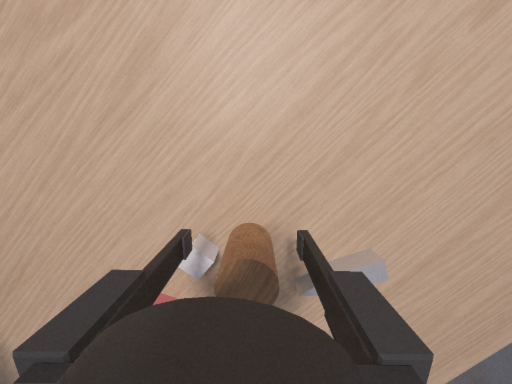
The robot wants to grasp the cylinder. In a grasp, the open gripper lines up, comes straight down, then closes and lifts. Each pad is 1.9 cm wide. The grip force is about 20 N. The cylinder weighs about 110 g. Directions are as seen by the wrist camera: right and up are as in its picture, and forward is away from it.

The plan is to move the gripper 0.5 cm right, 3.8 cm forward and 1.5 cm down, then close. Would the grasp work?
Yes

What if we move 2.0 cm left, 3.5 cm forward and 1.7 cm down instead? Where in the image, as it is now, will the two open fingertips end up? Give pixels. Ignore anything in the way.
[184, 247] and [270, 247]

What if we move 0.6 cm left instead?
[185, 239] and [290, 239]

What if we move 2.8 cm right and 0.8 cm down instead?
[224, 248] and [328, 249]
